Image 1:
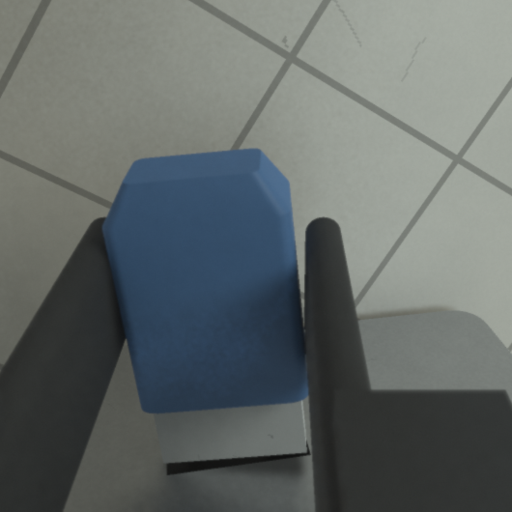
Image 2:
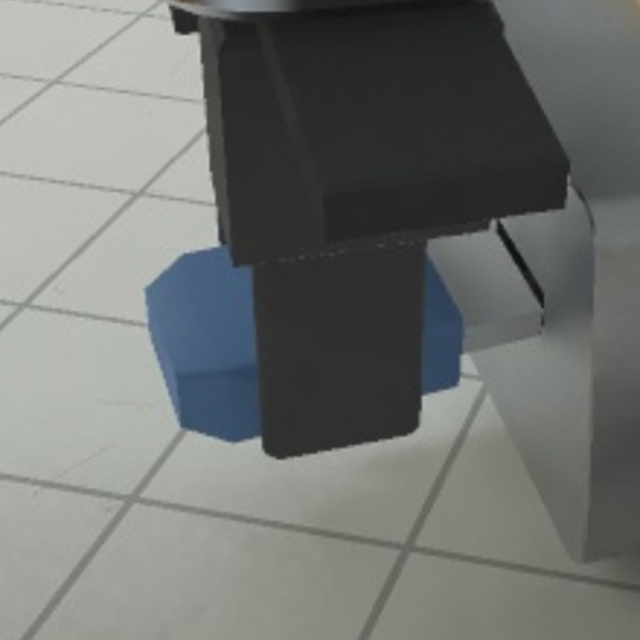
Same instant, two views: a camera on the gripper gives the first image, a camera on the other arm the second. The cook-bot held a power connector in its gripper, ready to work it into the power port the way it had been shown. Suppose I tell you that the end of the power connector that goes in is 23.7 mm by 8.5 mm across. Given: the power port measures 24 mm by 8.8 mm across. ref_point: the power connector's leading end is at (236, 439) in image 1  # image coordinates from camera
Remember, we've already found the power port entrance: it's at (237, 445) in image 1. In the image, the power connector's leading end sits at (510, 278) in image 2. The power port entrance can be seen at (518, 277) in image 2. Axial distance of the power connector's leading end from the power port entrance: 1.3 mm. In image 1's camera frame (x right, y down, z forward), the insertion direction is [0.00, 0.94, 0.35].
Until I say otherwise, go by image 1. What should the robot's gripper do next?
Swing the power connector's rear end 6° right, pivoting on its tip. Turn it 10° counterclockwise, as seen from its rear end. Then push it straight in.
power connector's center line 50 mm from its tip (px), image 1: (194, 168)
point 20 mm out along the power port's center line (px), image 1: (234, 347)
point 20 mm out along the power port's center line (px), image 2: (386, 298)
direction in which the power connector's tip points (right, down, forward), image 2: [0.89, -0.19, 0.42]
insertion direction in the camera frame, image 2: [0.93, -0.14, 0.34]
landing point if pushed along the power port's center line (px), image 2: (518, 276)
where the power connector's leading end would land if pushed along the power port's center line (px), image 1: (236, 445)
